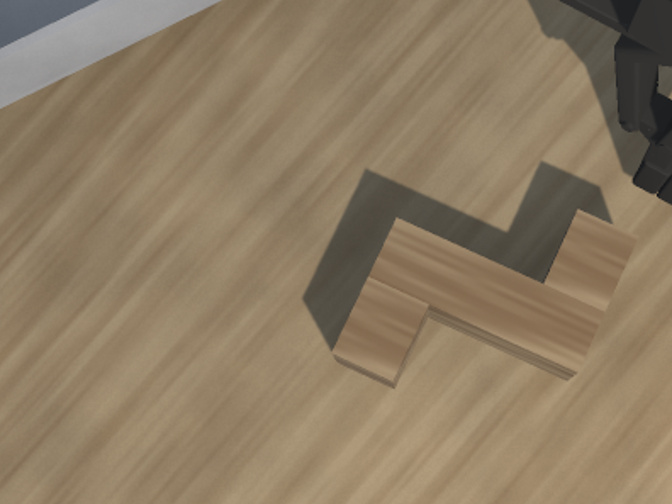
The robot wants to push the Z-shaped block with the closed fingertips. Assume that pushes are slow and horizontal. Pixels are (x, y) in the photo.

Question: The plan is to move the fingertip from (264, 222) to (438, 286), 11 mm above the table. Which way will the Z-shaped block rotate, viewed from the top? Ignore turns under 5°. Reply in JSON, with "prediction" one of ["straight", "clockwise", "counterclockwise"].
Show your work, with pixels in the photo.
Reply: In the photo, it goes mostly right.
The center of mass is at (484, 301).
The push's line passes through the center of mass.
Pushing right, through the center of mass, slides it with almost no turn.
Answer: {"prediction": "straight"}
